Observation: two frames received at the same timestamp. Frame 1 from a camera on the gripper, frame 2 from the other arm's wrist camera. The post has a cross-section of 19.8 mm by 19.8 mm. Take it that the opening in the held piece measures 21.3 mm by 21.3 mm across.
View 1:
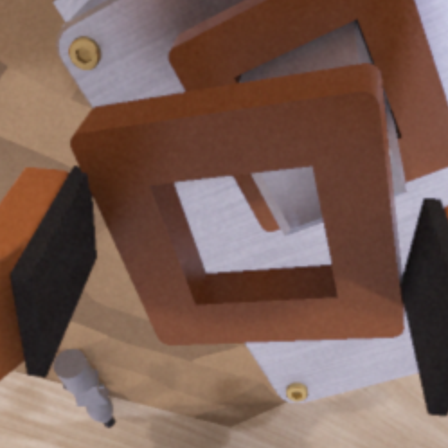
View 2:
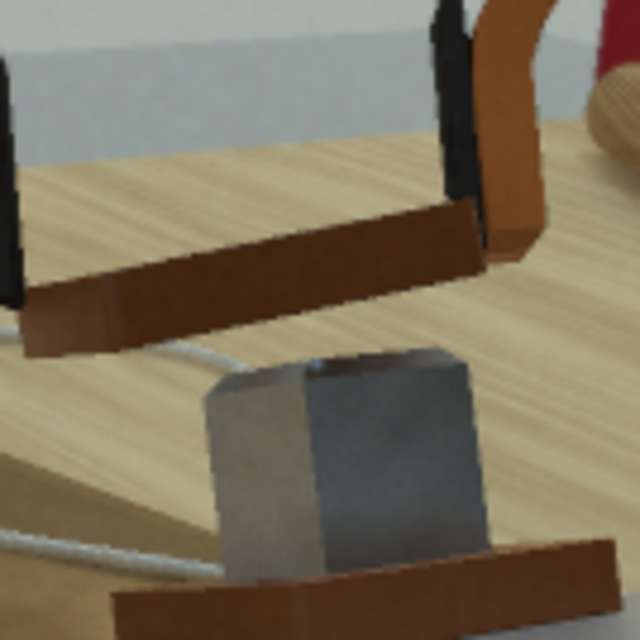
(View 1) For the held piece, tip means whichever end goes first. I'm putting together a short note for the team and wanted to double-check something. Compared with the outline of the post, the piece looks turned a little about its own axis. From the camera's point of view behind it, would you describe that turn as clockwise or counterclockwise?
Clockwise
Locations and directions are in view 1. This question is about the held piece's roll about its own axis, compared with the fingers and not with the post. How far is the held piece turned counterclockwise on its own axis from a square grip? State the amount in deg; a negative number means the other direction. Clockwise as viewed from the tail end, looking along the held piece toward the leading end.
17.6
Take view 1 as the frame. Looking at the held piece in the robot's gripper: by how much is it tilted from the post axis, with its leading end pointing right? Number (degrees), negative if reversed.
4.7
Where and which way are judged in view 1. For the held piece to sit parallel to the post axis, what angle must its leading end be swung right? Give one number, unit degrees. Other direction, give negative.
-4.7
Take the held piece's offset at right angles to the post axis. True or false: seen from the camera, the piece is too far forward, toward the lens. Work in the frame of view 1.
False
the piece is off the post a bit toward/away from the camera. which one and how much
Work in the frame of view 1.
away, 4.9 mm
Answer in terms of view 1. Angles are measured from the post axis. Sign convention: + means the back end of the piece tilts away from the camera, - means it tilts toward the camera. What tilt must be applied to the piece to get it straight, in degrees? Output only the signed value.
-4.9
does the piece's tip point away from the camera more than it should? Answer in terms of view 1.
no
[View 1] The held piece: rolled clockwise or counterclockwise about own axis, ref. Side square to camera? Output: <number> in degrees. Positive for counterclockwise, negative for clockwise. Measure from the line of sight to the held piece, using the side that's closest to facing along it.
25.7
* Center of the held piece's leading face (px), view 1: [256, 211]
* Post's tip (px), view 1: [318, 167]
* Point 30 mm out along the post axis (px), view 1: [316, 299]
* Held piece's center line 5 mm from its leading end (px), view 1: [250, 232]
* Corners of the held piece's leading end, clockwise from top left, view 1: [85, 107], [379, 59], [405, 302], [172, 314]
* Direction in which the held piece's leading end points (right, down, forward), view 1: [0.19, -0.69, 0.70]
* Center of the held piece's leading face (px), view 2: [246, 318]
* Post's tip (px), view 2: [331, 360]
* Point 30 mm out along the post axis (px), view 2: [295, 70]
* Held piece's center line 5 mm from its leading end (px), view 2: [236, 269]
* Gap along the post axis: 5.0 mm
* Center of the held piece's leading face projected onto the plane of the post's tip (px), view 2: [252, 368]
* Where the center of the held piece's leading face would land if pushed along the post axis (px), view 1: [259, 193]
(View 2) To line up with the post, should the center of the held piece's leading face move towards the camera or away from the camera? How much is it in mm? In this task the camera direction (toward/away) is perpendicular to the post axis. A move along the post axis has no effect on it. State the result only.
5.3 mm away
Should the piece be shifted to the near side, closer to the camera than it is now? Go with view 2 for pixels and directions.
No
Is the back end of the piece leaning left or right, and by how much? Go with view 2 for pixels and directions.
Left, 4.4°
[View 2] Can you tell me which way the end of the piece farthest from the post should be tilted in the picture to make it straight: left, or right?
Right
